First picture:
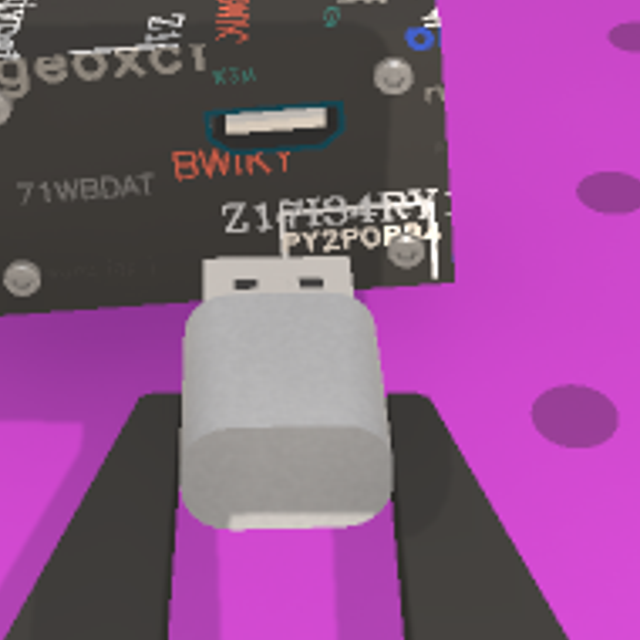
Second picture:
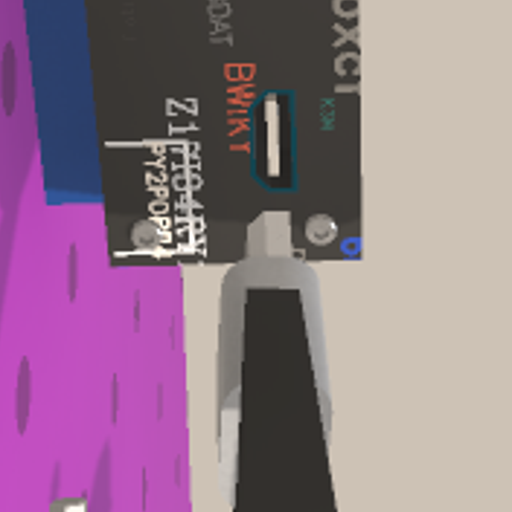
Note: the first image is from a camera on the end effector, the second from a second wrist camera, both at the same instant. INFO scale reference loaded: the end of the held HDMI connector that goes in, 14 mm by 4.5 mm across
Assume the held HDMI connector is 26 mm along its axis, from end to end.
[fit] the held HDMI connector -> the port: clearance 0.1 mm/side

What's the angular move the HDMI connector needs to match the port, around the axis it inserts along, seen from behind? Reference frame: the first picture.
5 degrees counterclockwise

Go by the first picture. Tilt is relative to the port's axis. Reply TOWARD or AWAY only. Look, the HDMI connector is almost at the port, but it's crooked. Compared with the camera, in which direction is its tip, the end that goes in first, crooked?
AWAY

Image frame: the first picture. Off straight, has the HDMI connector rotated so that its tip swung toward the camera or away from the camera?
Away from the camera

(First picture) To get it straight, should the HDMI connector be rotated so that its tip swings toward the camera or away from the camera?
Toward the camera

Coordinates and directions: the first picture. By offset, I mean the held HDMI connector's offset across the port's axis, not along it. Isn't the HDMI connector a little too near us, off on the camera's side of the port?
No

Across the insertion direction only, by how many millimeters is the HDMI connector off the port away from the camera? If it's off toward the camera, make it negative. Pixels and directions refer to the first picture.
+1.1 mm

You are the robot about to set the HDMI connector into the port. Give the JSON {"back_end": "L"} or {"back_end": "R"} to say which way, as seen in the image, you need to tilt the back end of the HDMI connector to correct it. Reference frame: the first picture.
{"back_end": "L"}

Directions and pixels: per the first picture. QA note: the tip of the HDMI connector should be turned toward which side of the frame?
Right

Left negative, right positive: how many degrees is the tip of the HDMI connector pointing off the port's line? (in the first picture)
-2°
